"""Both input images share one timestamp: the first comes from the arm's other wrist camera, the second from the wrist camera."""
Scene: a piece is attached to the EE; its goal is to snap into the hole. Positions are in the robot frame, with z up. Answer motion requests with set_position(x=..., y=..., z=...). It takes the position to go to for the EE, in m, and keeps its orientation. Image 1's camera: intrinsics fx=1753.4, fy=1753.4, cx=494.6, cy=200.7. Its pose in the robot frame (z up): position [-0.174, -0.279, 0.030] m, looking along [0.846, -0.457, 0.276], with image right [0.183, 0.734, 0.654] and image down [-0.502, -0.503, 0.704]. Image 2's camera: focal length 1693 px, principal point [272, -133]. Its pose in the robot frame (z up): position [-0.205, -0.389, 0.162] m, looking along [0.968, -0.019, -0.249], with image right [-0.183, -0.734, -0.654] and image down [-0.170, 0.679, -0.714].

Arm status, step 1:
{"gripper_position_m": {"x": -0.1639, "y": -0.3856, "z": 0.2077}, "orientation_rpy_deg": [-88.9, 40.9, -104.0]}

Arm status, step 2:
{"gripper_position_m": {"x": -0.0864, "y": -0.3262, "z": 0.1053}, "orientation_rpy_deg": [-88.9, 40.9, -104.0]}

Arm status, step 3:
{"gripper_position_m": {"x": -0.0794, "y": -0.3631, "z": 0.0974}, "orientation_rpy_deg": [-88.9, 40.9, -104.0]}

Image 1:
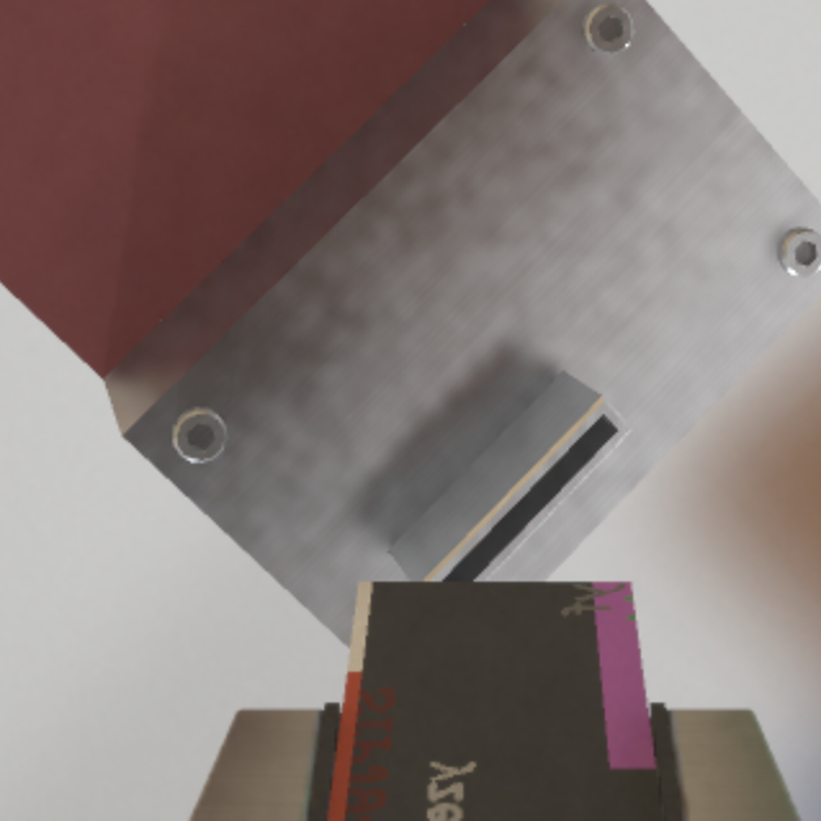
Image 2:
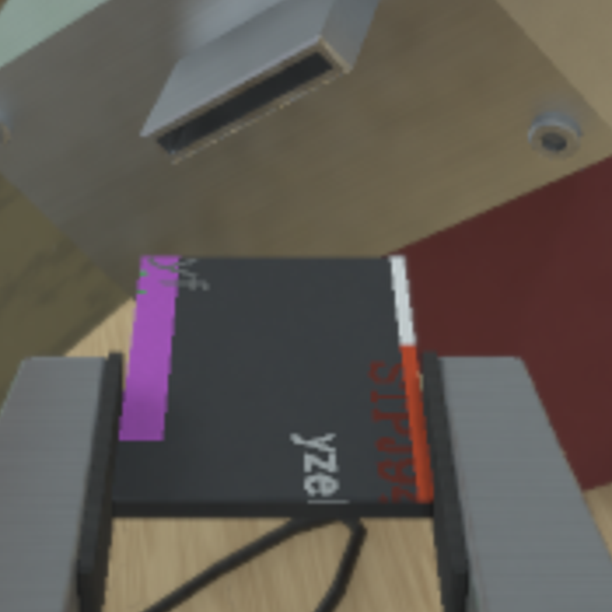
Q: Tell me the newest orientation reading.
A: [-88.9, 40.9, -104.0]

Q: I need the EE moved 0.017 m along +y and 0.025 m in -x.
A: set_position(x=-0.1044, y=-0.3461, z=0.0974)

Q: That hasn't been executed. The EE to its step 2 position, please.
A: set_position(x=-0.0864, y=-0.3262, z=0.1053)

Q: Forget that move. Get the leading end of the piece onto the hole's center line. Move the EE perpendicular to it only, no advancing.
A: set_position(x=-0.0750, y=-0.3570, z=0.1034)
